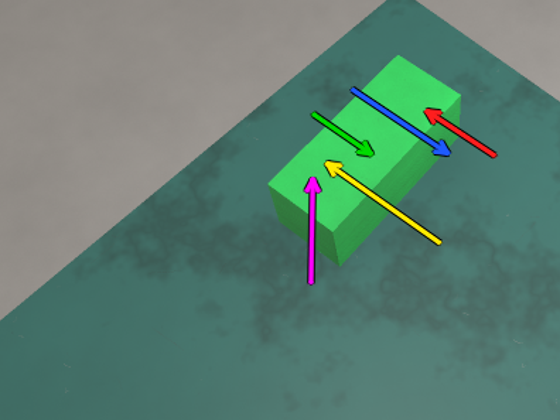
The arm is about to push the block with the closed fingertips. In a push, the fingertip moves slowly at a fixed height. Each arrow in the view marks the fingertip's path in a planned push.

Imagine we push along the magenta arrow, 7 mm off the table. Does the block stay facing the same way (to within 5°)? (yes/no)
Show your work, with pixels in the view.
The push goes from [311, 282] to [312, 179].
In the view, it goes mostly up.
The center of mass is at [369, 158]. Projected to the push's height, it's at [370, 172].
The push's line passes left of the center of mass.
Pushing up, left of the center of mass, turns it clockwise.
Answer: no
